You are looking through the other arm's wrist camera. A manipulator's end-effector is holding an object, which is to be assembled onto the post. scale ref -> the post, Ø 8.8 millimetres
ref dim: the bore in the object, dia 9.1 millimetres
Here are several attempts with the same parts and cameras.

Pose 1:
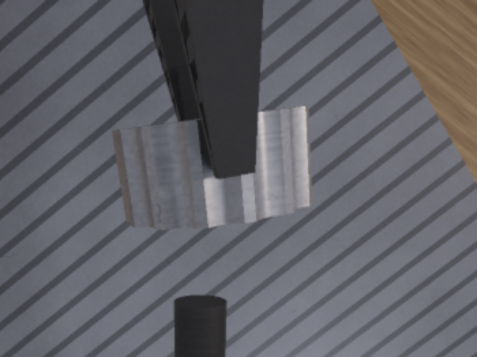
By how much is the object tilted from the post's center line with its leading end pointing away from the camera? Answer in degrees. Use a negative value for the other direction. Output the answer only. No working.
+3
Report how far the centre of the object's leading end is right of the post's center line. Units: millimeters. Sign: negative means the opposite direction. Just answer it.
+3
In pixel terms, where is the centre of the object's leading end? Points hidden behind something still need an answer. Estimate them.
x=218, y=209
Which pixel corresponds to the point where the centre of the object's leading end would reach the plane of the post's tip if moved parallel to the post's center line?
x=217, y=297

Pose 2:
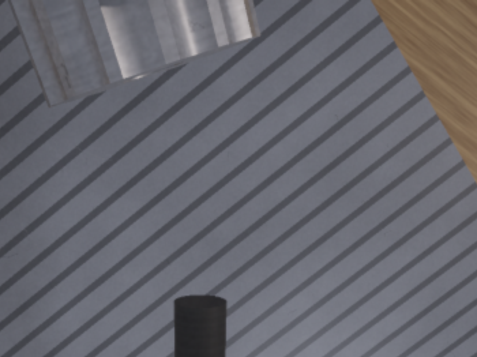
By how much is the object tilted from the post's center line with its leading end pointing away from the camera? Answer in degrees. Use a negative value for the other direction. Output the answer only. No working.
+6
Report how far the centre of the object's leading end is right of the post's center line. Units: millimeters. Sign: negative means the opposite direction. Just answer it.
-7
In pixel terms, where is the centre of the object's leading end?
x=152, y=72
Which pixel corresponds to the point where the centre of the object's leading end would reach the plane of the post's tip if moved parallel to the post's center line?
x=156, y=312

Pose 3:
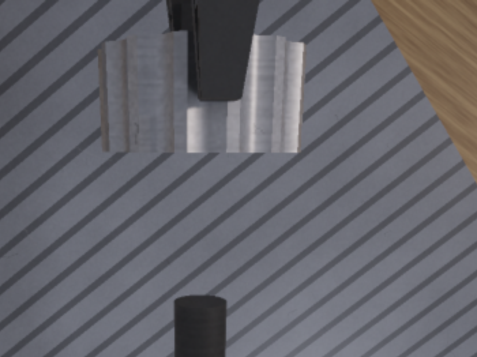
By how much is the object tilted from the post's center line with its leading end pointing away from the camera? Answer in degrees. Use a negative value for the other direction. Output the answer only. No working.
0
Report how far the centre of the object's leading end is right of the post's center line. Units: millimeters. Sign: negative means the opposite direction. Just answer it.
0
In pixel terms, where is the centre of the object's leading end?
x=201, y=152
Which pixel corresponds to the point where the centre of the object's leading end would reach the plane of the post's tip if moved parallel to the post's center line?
x=200, y=301

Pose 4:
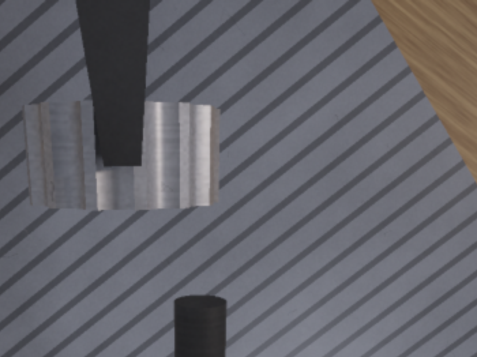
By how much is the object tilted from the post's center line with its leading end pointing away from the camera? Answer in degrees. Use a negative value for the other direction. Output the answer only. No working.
0
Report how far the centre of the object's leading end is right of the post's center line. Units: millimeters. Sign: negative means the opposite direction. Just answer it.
-12
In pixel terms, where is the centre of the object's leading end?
x=125, y=201
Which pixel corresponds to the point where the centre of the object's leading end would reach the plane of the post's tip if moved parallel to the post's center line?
x=128, y=296

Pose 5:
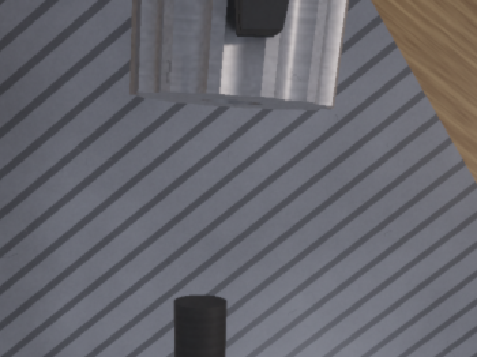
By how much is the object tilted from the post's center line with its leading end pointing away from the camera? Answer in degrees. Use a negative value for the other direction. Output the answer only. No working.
+1
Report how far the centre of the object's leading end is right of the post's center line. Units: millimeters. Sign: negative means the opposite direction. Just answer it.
+4
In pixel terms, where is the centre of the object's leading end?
x=231, y=102
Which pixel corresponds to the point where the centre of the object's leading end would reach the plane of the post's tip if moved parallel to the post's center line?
x=227, y=302
